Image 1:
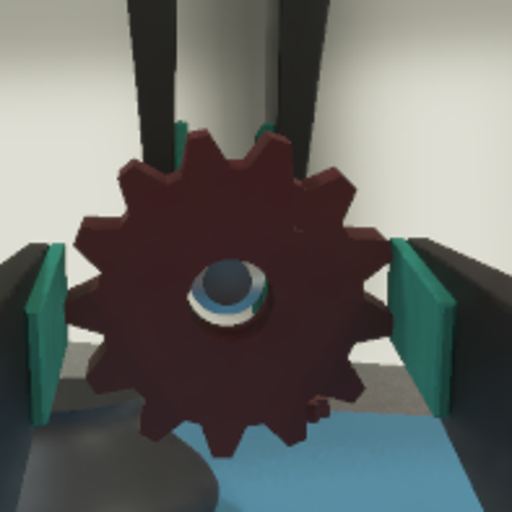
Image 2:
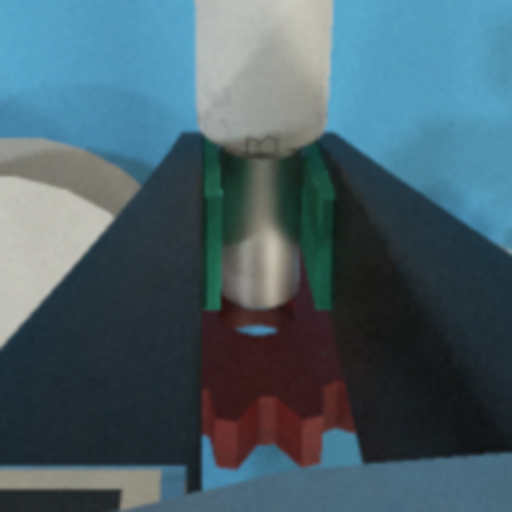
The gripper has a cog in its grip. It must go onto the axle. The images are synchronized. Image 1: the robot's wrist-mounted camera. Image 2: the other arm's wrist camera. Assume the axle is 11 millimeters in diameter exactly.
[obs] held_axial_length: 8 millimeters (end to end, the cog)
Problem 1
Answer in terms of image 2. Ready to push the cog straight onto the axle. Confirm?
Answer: Yes. It's lined up and straight, so guide it straight on.
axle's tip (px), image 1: x=227, y=281
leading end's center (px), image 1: x=227, y=286
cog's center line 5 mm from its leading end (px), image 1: x=229, y=295
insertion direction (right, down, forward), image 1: [-0.03, -0.21, 0.98]
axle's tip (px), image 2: x=258, y=293
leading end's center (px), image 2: x=256, y=307
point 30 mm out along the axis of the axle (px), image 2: x=255, y=453
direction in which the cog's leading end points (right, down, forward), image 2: [-0.01, -0.88, -0.47]
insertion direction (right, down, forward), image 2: [-0.01, -0.88, -0.47]
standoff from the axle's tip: 2.3 mm
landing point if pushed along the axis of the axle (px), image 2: x=257, y=293
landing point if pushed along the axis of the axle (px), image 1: x=226, y=281
